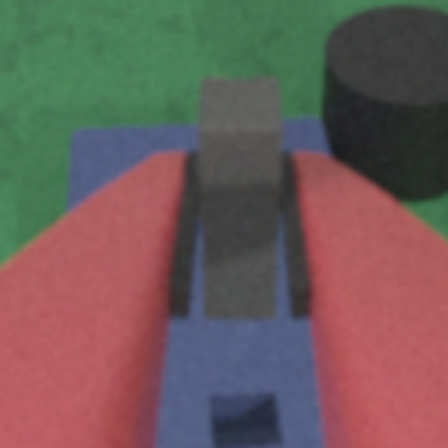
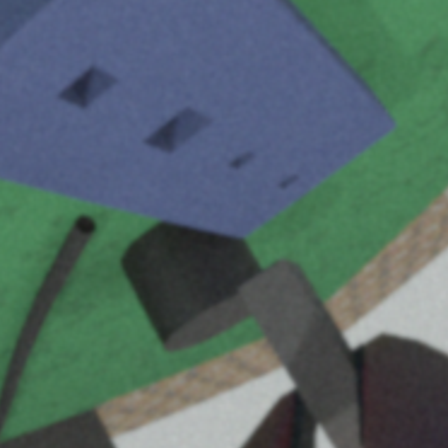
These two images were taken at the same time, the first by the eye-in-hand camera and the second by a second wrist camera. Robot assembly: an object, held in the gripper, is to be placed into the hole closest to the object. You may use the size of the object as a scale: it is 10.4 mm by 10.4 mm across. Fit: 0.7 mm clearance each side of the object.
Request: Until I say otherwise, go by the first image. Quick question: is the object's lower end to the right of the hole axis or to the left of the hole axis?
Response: left
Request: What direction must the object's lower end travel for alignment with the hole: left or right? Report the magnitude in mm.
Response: 0.8 mm right
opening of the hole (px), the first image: (245, 420)
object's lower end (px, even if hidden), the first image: (240, 296)
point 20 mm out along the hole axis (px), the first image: (245, 354)
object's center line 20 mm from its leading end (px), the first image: (240, 203)
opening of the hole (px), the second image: (178, 131)
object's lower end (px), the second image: (267, 274)
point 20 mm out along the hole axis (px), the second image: (225, 213)
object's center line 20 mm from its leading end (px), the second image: (324, 366)
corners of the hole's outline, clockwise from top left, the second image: (141, 142), (187, 106), (214, 120), (170, 153)
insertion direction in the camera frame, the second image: [-0.53, -0.76, 0.38]
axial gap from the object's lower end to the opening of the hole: 34.1 mm
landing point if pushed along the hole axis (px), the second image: (183, 129)
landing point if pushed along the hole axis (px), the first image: (240, 417)
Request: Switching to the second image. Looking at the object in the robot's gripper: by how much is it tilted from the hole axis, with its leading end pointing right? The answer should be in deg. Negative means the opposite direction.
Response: 0
